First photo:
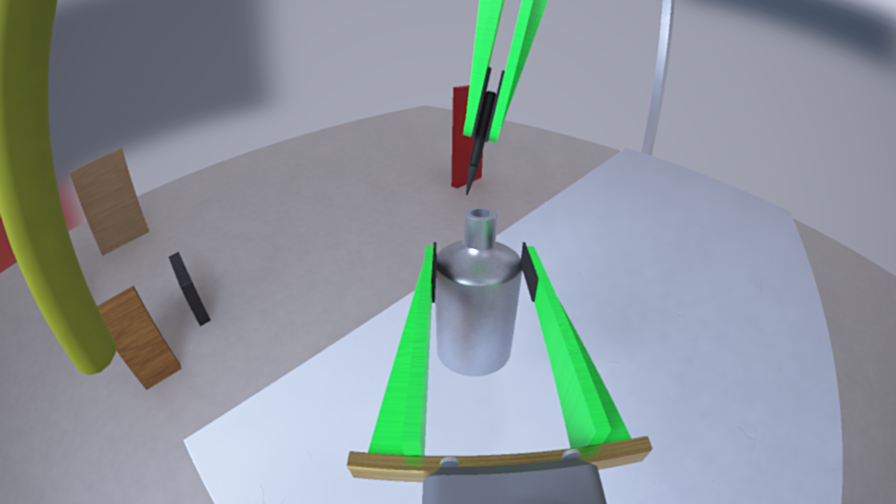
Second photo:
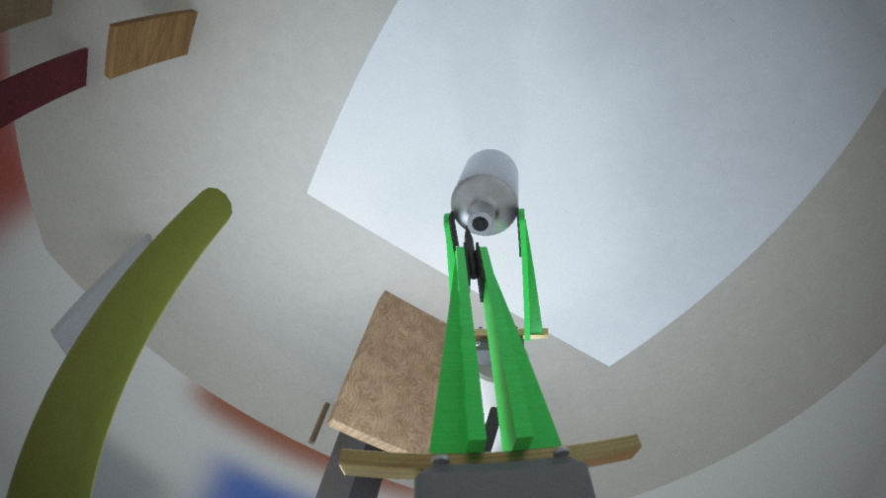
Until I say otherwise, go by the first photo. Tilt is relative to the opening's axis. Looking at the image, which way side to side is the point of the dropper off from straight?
Left

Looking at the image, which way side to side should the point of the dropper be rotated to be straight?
Right

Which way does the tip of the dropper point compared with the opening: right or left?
Left

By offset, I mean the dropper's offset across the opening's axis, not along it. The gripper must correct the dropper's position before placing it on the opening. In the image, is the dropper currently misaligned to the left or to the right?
To the left

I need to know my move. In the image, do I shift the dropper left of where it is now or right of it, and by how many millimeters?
Right of it, 7.8 mm

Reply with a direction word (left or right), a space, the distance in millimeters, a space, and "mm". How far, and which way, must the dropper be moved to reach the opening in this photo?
right 7.8 mm

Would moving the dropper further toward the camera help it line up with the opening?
Yes
